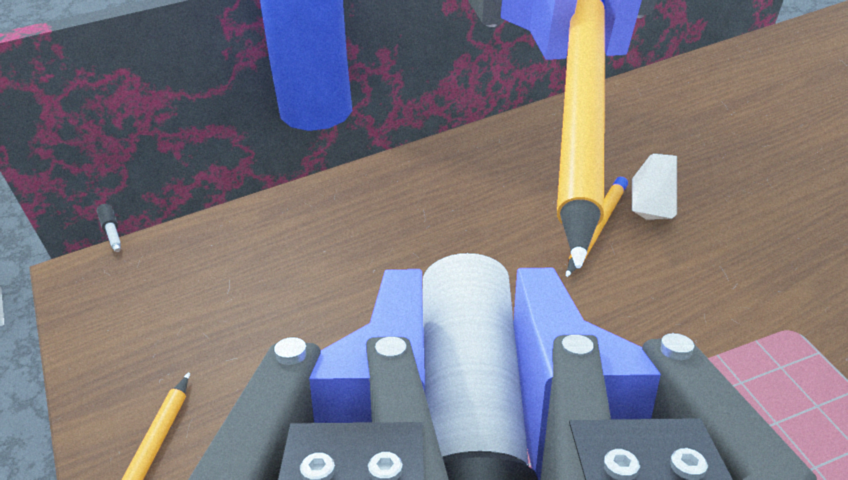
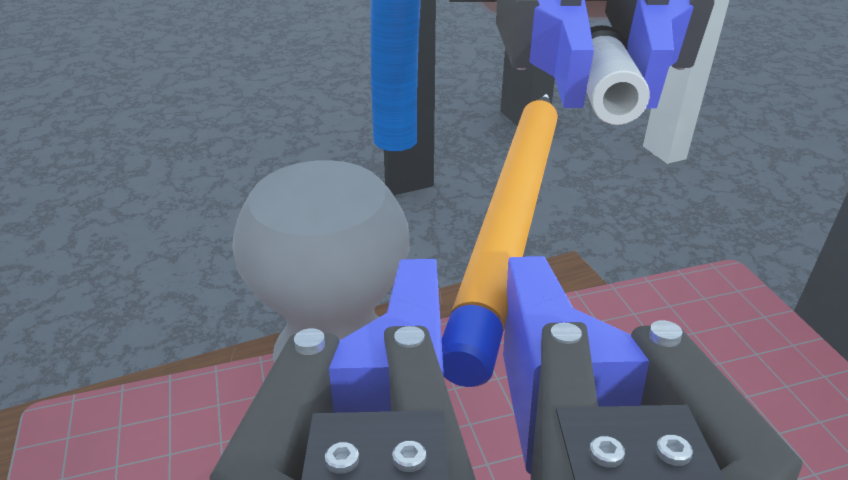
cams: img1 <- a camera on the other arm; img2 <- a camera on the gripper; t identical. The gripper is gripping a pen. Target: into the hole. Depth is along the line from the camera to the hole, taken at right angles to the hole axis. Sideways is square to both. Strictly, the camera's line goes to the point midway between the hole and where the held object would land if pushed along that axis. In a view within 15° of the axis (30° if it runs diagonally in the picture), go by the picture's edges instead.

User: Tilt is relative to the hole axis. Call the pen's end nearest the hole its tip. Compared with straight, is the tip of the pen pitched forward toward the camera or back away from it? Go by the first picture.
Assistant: The tip is pitched forward toward the camera.

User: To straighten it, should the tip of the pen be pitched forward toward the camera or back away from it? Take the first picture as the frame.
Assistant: The tip should be pitched back away from the camera.

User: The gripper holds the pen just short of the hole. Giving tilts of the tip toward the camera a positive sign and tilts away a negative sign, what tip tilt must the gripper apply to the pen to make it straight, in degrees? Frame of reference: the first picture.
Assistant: -5°

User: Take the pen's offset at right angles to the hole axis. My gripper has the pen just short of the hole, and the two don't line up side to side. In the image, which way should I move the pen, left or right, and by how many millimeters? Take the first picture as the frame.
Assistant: Left, 23.6 mm

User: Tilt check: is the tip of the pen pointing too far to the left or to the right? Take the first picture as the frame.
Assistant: left

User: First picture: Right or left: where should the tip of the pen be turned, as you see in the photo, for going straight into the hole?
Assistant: right
